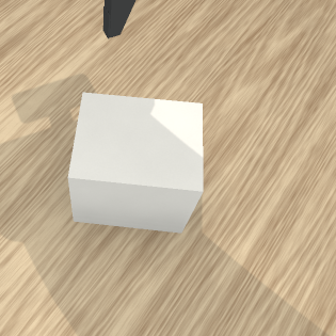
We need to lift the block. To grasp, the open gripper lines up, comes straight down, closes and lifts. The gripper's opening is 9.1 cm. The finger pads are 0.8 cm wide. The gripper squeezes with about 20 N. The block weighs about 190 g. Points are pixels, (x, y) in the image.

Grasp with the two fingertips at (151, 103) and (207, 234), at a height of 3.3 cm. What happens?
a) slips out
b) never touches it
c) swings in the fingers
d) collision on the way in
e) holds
e
